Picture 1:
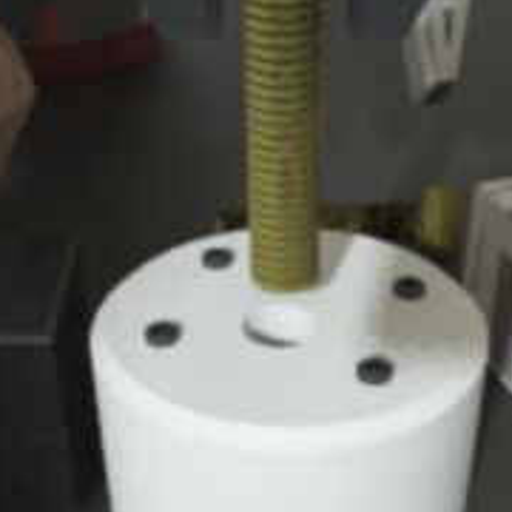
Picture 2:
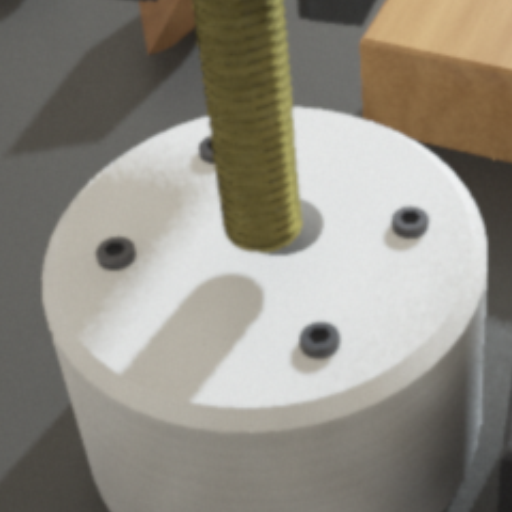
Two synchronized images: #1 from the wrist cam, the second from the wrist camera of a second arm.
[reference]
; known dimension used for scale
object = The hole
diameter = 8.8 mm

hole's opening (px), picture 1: (280, 326)
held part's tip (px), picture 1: (284, 277)
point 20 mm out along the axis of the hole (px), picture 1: (280, 158)
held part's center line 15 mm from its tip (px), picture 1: (284, 153)
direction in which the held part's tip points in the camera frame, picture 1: [0.00, 0.78, 0.63]
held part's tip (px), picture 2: (262, 227)
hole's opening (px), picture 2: (281, 225)
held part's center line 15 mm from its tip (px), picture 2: (250, 110)
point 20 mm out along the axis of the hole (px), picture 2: (265, 73)
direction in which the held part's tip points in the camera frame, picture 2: [0.00, 0.74, 0.68]
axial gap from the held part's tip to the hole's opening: 3.8 mm
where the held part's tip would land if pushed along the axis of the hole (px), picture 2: (266, 253)
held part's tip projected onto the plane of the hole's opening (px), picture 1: (284, 306)
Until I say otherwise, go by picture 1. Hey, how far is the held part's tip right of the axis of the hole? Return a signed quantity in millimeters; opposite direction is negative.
0.5
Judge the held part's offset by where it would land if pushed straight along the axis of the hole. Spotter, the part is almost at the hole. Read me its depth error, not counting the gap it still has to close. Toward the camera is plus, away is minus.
-4.2 mm
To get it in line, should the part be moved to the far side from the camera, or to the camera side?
To the camera side, 4.2 mm.
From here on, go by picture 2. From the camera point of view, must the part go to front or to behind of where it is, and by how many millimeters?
To behind, 3.8 mm
